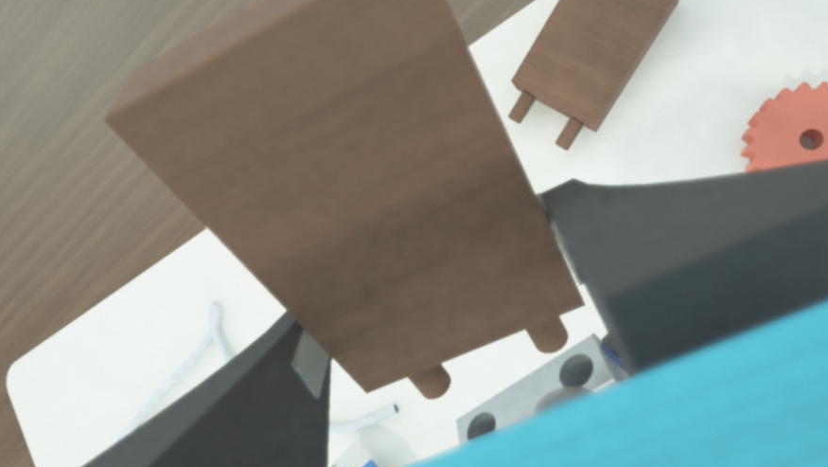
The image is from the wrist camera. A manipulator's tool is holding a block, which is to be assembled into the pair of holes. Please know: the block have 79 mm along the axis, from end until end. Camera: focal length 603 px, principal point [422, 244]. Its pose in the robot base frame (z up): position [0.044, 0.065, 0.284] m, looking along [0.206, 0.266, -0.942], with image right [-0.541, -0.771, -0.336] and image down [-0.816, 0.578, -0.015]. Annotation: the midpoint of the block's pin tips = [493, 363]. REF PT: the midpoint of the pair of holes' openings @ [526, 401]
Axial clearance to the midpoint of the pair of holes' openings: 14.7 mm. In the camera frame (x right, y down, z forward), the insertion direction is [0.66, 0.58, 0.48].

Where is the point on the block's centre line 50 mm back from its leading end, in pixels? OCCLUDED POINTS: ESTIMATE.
[372, 184]
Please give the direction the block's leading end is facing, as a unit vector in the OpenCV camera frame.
[0.44, 0.67, 0.60]
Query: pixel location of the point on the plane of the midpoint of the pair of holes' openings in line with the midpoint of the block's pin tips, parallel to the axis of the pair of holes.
[534, 396]
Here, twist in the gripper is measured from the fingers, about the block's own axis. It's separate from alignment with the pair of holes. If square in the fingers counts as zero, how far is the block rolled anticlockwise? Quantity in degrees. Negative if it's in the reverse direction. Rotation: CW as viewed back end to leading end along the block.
-0.9
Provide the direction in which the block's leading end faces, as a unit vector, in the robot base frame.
[-0.66, 0.21, -0.73]
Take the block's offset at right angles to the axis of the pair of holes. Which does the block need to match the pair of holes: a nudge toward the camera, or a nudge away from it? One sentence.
It needs a nudge away from the camera.
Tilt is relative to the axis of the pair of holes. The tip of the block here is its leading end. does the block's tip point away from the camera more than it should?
yes
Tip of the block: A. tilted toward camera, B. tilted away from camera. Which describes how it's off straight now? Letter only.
B
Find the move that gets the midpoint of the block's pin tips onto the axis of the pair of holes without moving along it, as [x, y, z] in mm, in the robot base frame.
[0.1, 2.0, -0.2]
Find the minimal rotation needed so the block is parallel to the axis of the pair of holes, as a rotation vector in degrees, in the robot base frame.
[-10, 5, 11]
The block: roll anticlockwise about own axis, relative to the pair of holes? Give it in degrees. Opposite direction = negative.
-0.9
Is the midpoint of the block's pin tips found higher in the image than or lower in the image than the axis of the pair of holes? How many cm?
Higher, 0.2 cm
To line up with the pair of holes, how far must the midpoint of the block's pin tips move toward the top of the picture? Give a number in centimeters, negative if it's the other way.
-0.2
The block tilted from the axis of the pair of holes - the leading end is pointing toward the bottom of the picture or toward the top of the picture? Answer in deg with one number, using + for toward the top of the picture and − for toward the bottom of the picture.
-11.2
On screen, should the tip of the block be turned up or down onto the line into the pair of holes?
up
